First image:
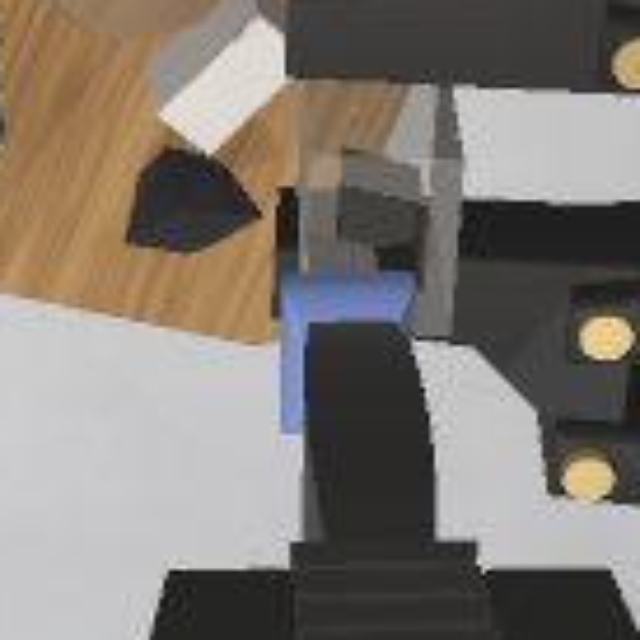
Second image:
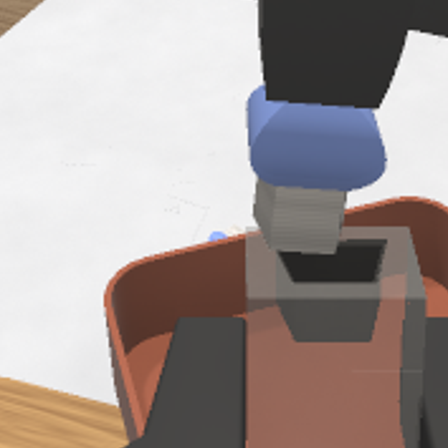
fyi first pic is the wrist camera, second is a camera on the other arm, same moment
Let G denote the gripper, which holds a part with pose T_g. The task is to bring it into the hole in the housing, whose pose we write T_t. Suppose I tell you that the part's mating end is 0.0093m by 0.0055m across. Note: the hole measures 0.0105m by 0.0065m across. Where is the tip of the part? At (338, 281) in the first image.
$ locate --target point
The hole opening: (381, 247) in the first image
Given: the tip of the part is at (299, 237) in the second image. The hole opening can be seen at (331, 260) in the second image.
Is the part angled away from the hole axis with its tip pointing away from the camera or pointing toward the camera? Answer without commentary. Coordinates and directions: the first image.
away
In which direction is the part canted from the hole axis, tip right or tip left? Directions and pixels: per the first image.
left
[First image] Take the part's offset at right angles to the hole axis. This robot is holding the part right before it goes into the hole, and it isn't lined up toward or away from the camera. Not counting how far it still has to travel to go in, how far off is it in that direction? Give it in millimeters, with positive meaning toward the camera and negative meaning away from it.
-2.6 mm
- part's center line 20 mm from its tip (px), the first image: (354, 412)
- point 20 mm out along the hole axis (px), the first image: (395, 400)
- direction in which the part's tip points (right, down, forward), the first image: [-0.04, -0.29, 0.96]
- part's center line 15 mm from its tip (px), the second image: (318, 101)
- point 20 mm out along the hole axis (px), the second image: (336, 70)
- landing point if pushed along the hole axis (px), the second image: (299, 241)
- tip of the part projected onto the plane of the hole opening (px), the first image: (338, 277)
